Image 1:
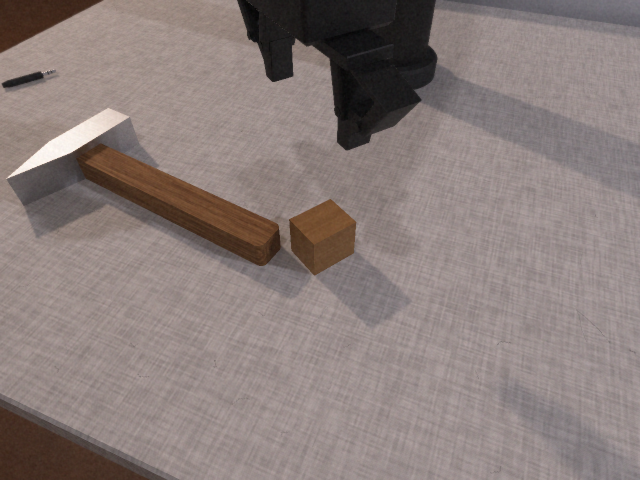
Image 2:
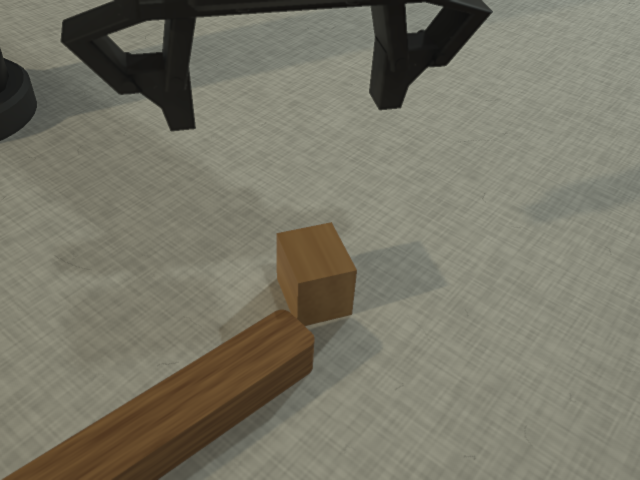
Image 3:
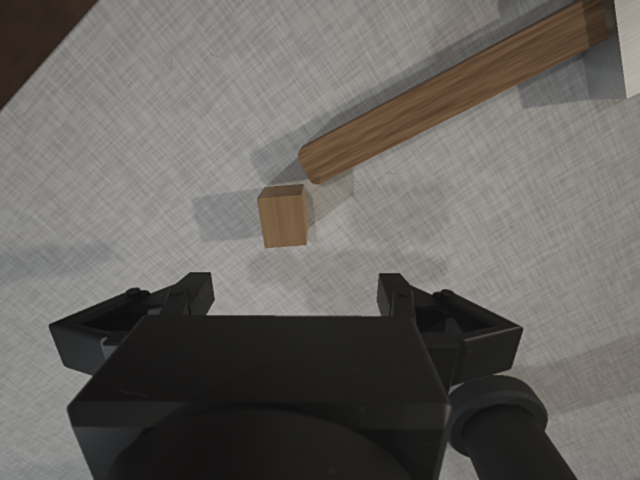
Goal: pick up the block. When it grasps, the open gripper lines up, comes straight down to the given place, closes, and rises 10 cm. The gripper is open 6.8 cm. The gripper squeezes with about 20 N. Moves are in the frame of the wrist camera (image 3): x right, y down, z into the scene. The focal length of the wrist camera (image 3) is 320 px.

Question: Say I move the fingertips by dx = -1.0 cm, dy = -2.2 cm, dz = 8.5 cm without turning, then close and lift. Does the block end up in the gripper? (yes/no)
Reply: yes
